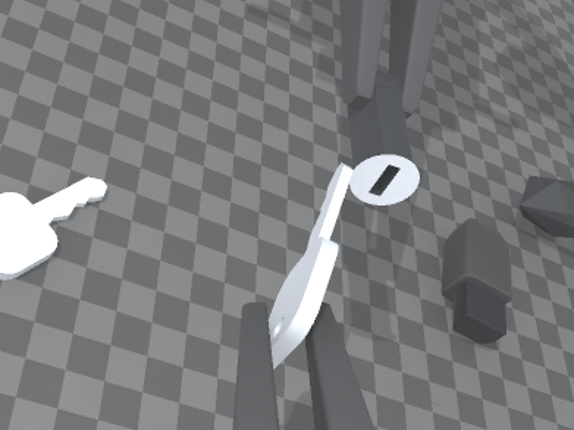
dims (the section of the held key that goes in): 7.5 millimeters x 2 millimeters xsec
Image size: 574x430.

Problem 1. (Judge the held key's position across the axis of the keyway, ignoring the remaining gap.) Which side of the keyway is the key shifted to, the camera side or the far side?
The camera side, 5.1 mm.
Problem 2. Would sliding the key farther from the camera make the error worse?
No
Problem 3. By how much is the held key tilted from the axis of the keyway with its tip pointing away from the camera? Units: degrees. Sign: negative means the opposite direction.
-1
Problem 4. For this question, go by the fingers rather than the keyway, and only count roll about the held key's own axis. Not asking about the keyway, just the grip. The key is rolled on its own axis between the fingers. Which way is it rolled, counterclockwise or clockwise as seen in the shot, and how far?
Clockwise, 19°
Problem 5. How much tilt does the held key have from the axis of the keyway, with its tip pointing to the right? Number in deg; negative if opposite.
+17
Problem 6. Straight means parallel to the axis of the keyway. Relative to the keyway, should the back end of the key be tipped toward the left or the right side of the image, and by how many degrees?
Toward the right side, 17 degrees
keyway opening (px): (384, 180)
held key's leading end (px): (343, 168)
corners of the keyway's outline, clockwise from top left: (388, 164), (400, 168), (380, 196), (368, 192)
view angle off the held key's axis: 47°
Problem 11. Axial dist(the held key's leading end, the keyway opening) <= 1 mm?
yes
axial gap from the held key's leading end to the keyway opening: 0.6 mm
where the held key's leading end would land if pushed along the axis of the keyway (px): (343, 166)
